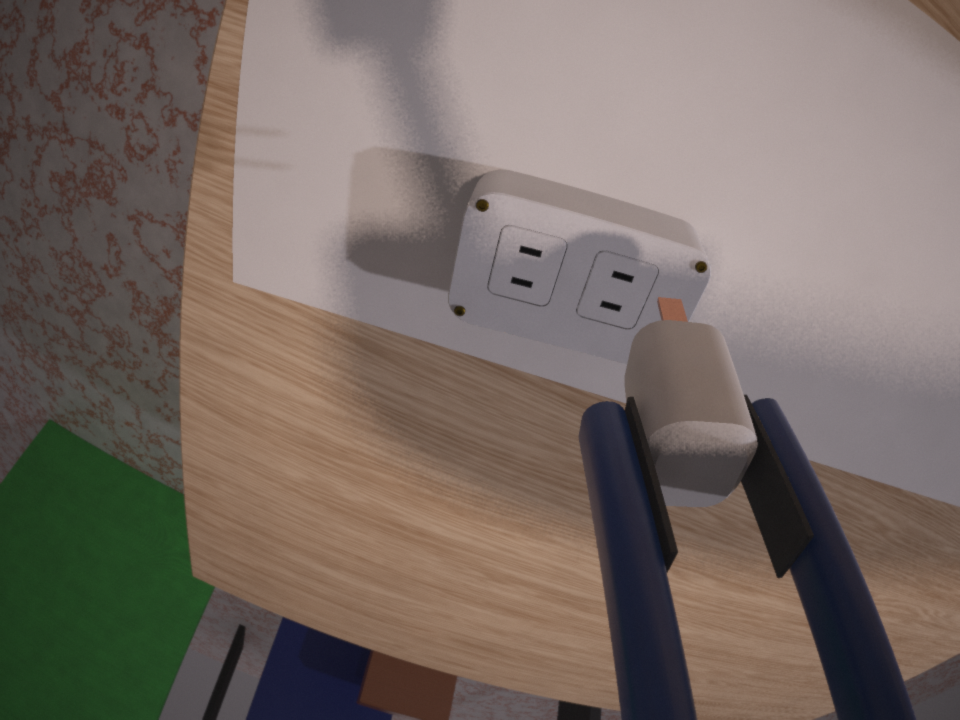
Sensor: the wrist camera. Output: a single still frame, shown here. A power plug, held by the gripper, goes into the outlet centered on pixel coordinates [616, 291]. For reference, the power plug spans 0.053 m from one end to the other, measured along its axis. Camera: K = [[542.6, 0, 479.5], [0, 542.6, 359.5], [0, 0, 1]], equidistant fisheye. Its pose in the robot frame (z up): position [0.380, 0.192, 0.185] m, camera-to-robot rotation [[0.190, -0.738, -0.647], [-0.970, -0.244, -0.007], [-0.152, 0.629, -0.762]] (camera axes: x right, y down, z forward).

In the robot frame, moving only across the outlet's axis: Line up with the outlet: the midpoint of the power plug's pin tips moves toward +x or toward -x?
-x
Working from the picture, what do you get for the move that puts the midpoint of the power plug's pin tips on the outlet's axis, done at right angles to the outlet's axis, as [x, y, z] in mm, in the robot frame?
[-19.8, 4.3, 0.0]
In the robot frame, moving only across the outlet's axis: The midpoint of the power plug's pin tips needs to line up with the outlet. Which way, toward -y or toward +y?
+y
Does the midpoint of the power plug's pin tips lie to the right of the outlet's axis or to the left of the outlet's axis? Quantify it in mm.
13 mm right
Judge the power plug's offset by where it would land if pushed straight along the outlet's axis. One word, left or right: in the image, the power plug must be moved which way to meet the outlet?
left
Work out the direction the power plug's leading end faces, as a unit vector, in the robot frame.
[0.00, 0.02, -1.00]
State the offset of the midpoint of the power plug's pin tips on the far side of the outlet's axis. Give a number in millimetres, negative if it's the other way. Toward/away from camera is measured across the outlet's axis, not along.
-15
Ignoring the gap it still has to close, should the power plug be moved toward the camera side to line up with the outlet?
No
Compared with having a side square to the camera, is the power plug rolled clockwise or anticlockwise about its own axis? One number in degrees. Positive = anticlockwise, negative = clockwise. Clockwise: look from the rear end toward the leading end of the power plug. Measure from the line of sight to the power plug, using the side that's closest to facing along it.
-23
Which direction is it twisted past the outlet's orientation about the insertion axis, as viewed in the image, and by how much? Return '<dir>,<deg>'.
counterclockwise,11
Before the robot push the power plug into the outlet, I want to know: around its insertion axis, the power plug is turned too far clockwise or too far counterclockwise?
Too far counterclockwise
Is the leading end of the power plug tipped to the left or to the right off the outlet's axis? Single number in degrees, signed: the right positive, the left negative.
-1
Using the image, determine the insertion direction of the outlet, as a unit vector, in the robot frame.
[0.00, 0.00, -1.00]
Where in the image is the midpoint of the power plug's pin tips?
[664, 319]
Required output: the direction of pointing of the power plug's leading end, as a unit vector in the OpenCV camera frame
[0.13, -0.63, 0.76]
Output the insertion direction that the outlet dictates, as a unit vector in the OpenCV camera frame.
[0.15, -0.63, 0.76]
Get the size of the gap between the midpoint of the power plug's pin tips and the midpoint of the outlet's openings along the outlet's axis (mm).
42
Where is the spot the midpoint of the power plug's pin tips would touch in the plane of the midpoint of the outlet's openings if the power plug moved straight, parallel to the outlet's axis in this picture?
[648, 247]
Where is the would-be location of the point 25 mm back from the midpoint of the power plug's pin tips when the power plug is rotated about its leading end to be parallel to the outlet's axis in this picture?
[676, 381]
